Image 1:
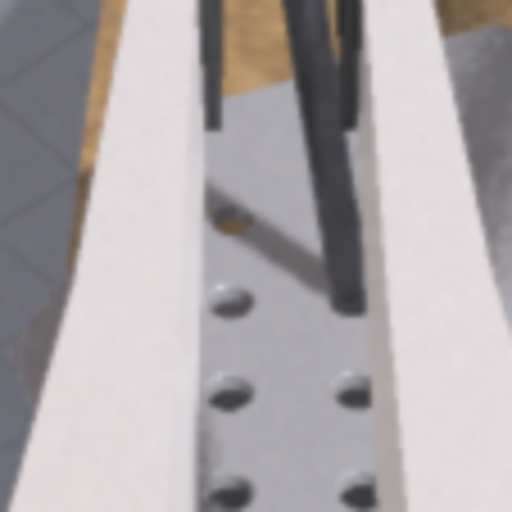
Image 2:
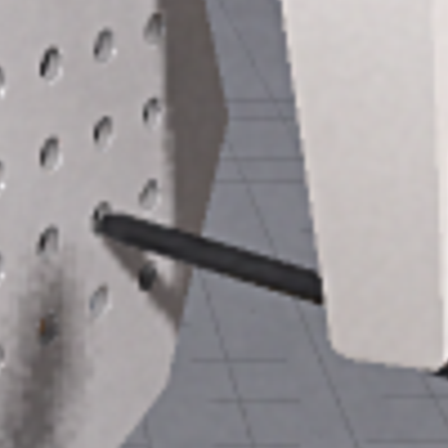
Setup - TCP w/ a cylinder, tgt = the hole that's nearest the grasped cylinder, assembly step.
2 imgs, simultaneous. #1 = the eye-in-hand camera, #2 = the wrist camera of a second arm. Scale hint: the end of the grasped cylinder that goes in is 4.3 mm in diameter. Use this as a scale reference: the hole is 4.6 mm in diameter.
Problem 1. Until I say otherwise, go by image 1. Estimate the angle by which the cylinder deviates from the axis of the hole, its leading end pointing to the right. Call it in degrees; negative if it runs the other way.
8
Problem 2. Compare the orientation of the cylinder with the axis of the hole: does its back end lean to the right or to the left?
left
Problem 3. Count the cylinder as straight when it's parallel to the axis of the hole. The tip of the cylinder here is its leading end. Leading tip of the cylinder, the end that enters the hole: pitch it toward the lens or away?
Away
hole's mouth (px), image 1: x=351, y=299
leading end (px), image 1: x=350, y=293
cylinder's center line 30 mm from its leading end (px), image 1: x=311, y=48
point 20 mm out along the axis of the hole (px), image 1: x=355, y=155
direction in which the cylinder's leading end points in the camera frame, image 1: [0.12, 0.91, 0.40]
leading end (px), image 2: x=105, y=223
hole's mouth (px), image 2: x=102, y=219
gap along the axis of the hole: 0.4 mm
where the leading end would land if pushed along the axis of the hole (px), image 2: x=102, y=222
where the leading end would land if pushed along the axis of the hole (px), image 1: x=350, y=296
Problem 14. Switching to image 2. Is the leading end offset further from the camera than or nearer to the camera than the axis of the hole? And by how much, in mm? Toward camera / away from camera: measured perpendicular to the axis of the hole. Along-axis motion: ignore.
further, 0.3 mm
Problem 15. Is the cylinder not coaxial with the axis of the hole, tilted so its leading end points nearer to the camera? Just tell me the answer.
yes
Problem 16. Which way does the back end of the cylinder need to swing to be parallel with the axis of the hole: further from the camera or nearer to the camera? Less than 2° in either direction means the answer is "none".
nearer
